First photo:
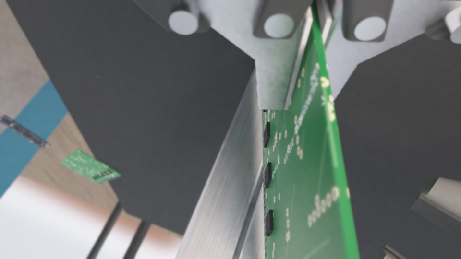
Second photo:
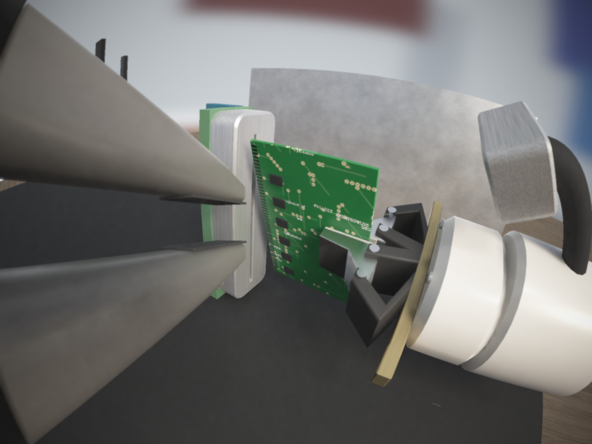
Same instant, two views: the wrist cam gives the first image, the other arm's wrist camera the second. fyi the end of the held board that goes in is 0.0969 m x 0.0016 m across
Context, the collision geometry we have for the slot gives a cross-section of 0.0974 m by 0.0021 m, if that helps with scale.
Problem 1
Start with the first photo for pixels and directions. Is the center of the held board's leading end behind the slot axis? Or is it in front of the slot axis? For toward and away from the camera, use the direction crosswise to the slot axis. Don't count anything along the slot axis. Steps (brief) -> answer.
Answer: The first photo: leading end at [264, 151], slot at [267, 156]
The second photo: leading end at [264, 216], slot at [252, 216]
Let g be the gap along the axis, d the offset away from the first photo's camera, and s the offset to the right in the first photo
s ≈ -1.6 mm
In the first photo it looks 1.7 mm out along the axis: 0.49 g + 0.87 d + 0.01 s = 1.7
In the second photo it looks 6.3 mm out along the axis: 0.84 g + 0.33 d - 0.43 s = 6.3
Solving: g = 7.6 mm, d = -2.3 mm
Answer: In front
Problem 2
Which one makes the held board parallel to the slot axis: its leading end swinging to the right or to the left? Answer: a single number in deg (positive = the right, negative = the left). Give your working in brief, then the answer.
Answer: Leading end at [264, 151]
20 mm back along its center line: [274, 120]
If it were straight, that would be at [271, 118]
The difference has a component of 2.8 px to the right
At about 3.32 px/mm, that's 2.8 / 3.32 = 0.8 mm
Its tail end leans asin(0.8 / 20) = 2° that way, so its leading end points to the left
Answer: 2
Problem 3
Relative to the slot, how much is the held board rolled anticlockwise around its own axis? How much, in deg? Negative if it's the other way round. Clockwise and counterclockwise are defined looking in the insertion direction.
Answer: 17
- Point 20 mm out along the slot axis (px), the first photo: [274, 127]
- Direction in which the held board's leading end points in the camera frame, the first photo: [-0.04, 0.53, 0.85]
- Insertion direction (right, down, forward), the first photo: [-0.01, 0.55, 0.84]
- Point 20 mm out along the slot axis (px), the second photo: [280, 227]
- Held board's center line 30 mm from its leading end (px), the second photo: [309, 233]
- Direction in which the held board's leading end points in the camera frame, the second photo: [-0.84, -0.31, 0.44]
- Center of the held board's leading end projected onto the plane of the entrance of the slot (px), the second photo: [254, 212]
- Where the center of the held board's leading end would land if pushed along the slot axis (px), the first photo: [262, 160]
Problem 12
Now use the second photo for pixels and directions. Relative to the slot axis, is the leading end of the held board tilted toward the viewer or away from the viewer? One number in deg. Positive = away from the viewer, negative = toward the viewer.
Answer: 2
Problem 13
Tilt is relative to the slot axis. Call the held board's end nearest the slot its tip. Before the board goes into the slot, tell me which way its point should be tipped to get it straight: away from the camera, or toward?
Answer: Toward
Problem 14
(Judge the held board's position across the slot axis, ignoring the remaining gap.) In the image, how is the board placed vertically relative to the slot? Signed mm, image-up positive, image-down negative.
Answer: +2.7 mm
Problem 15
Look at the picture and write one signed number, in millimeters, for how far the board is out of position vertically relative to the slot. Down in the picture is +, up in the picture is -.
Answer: -2.7 mm
